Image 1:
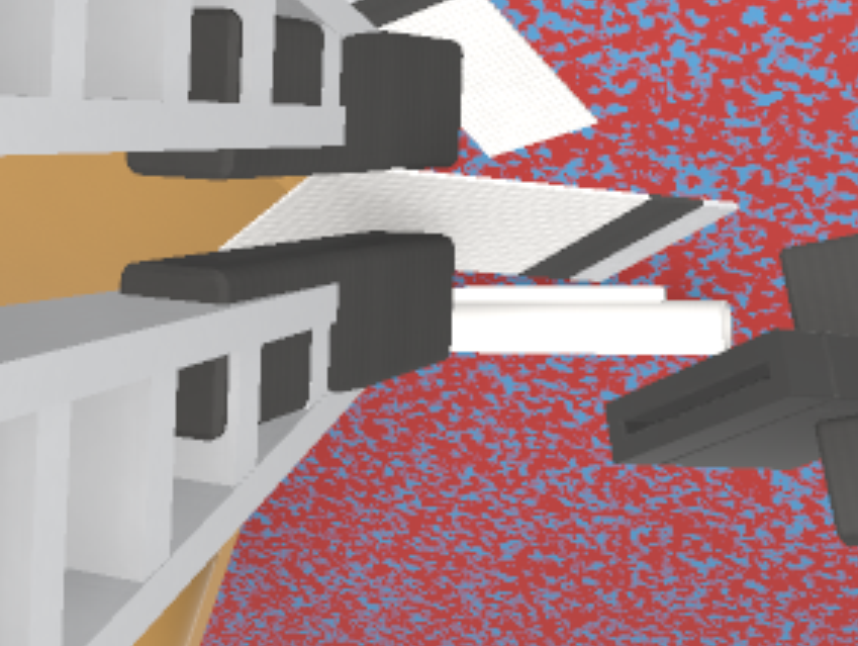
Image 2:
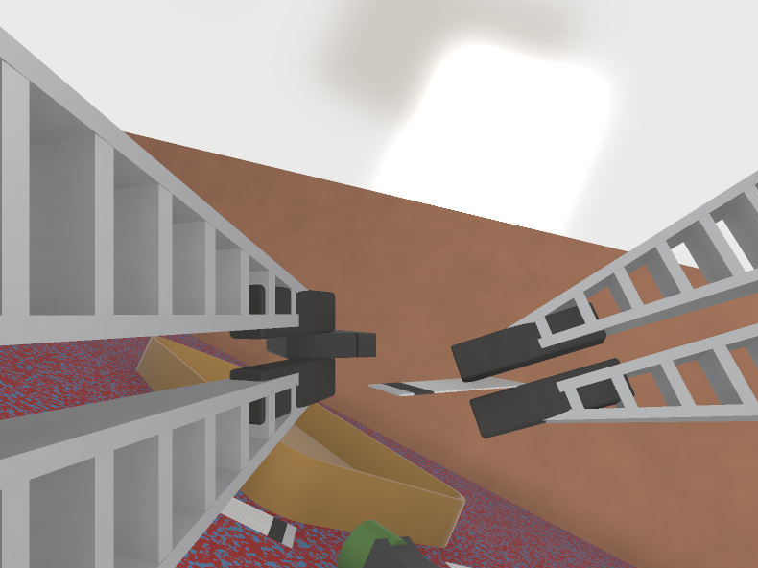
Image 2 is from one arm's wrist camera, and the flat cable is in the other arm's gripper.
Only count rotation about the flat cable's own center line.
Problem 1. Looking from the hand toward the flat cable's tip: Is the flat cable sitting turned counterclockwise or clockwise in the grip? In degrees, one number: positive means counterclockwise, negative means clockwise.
25.0

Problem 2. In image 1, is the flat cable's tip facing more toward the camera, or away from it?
Away

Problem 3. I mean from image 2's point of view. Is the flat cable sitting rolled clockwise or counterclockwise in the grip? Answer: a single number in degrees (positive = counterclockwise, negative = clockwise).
-25.0
